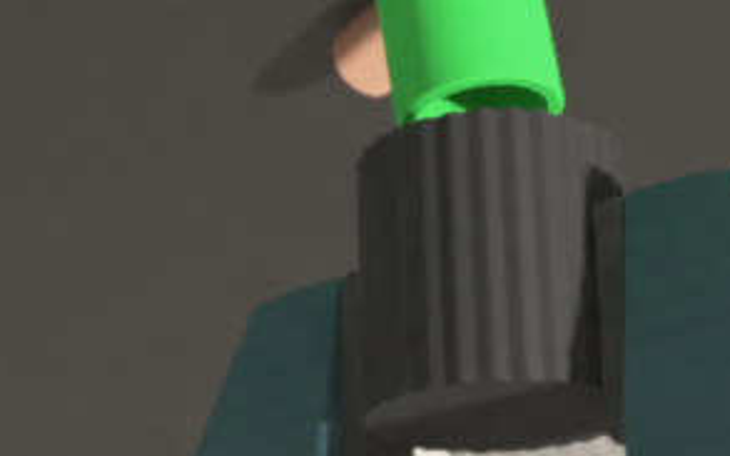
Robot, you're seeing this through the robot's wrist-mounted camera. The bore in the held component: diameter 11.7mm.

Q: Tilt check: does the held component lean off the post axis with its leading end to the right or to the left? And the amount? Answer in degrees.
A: right, 7°
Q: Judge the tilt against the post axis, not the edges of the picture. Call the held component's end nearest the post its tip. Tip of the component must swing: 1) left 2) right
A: 1
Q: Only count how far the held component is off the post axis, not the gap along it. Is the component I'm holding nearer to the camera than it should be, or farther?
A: It's nearer than it should be.
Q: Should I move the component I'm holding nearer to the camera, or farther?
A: I should move it farther.
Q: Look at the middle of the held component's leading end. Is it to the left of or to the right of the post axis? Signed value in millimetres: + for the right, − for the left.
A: 0.0
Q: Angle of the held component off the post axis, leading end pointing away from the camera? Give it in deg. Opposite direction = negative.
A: -1
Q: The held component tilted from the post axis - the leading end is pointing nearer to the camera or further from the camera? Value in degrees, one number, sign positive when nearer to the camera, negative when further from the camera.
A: 1
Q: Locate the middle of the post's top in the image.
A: (480, 118)
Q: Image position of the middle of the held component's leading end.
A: (489, 165)
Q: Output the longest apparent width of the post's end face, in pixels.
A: 168 px
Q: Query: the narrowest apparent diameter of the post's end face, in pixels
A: 75 px
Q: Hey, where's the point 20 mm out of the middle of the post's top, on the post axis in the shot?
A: (534, 406)
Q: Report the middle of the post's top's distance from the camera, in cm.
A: 11.2 cm
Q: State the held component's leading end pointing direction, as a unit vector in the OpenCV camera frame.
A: [-0.04, -0.94, 0.35]
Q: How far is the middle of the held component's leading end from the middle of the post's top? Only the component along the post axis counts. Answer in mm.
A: 3.9 mm
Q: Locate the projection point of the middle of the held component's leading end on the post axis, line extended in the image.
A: (490, 171)
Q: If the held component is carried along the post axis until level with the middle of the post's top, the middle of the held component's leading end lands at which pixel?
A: (479, 111)
